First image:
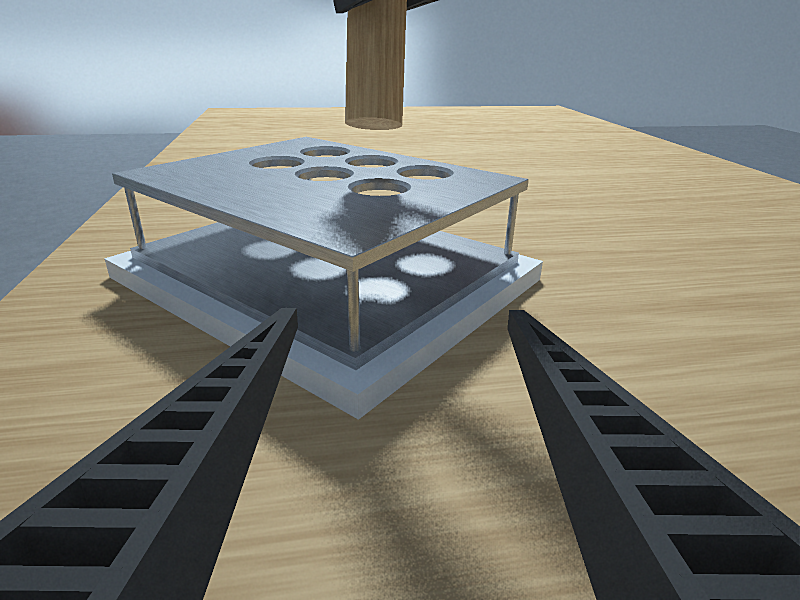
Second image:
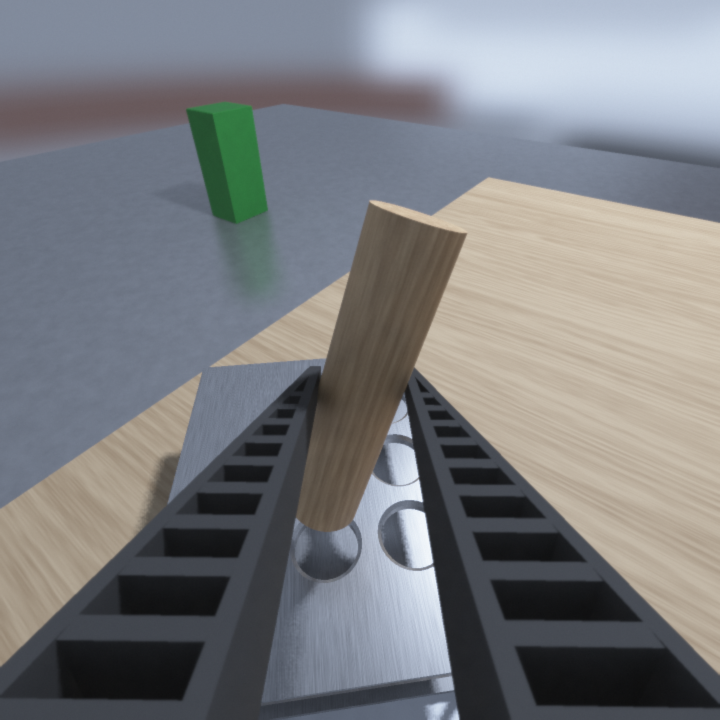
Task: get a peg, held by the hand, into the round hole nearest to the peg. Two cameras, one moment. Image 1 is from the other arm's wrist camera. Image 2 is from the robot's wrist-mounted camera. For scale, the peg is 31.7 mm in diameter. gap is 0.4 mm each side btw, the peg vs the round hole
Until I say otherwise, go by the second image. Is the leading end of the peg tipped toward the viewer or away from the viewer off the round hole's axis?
Toward
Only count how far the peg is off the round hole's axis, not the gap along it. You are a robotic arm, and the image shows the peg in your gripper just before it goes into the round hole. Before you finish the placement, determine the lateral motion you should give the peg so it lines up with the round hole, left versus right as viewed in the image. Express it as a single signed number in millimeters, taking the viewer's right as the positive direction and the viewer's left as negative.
-1 mm
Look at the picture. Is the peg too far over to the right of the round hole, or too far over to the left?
right
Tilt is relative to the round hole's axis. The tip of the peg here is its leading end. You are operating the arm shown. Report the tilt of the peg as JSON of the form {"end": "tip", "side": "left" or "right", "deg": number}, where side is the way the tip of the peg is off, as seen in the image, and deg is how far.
{"end": "tip", "side": "left", "deg": 18.1}
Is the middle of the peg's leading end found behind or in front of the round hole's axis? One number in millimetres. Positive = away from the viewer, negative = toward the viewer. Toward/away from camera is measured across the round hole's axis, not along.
+5
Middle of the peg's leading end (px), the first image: (373, 124)
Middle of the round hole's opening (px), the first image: (379, 186)
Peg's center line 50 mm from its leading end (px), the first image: (376, 28)
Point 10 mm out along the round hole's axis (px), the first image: (379, 169)
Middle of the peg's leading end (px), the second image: (323, 501)
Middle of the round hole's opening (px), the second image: (326, 543)
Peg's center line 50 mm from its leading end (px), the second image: (352, 415)
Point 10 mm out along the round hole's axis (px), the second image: (325, 534)
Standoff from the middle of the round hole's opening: 34 mm
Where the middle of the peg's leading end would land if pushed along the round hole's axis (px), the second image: (327, 533)
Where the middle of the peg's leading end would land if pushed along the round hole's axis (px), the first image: (374, 184)
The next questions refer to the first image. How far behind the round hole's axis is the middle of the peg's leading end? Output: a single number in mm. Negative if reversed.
+4
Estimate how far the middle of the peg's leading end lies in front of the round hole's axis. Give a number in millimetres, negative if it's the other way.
-4
